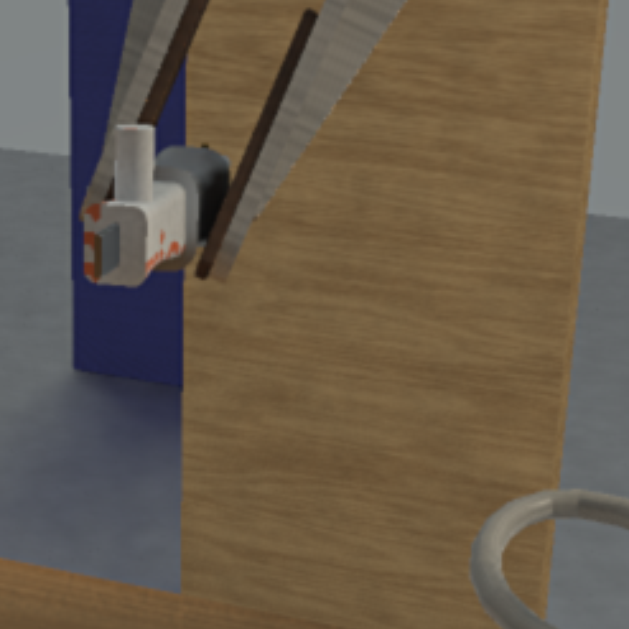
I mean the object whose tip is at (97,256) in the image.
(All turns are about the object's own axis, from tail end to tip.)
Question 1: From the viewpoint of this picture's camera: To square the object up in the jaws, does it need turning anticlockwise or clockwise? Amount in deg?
Clockwise, 21°
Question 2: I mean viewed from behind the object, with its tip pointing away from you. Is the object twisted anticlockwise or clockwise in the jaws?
Clockwise
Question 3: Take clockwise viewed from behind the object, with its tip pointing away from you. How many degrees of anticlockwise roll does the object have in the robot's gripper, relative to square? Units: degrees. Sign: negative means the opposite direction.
-21
